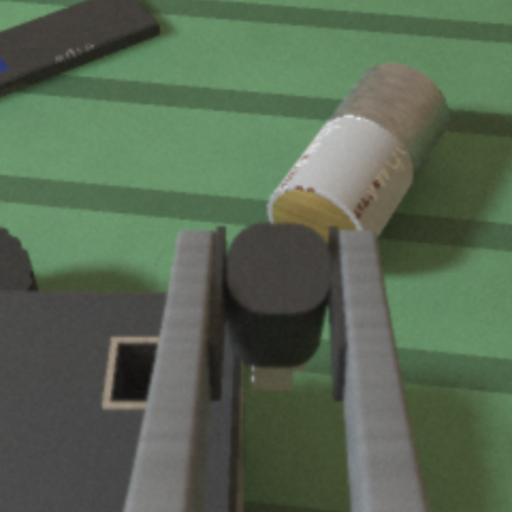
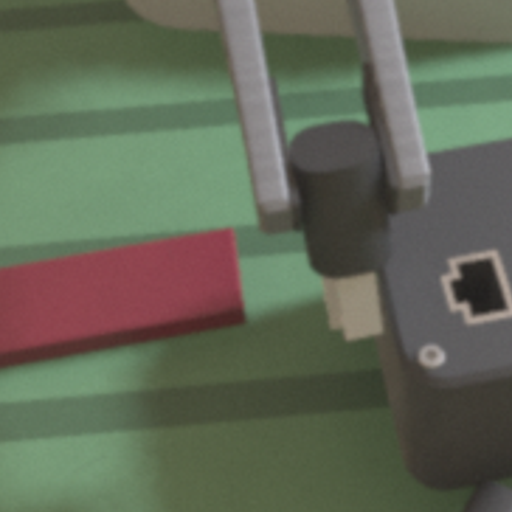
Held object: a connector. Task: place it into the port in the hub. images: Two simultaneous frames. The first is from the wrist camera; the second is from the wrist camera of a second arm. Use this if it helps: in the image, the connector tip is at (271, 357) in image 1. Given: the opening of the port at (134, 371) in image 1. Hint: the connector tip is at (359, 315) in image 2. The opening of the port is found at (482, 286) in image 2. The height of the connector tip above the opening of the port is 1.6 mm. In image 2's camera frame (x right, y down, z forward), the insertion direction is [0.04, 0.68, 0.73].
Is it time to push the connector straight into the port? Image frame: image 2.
Not yet. Swing the connector's back end 4° right and 14° closer to the camera, pivoting on its tip. Shift the connector 0.0225 m right and 0.0068 m farther from the camera. Then push it straight in.
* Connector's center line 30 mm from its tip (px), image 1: (277, 289)
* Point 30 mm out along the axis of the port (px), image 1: (115, 260)
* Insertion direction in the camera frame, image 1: [-0.01, 0.67, 0.74]
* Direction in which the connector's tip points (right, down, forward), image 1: [-0.03, 0.45, 0.89]
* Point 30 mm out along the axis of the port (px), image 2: (486, 186)
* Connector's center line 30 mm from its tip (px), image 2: (339, 183)
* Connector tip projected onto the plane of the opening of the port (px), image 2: (359, 320)
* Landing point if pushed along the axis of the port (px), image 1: (271, 362)
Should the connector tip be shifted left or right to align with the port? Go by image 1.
Left
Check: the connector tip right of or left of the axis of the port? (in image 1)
Right
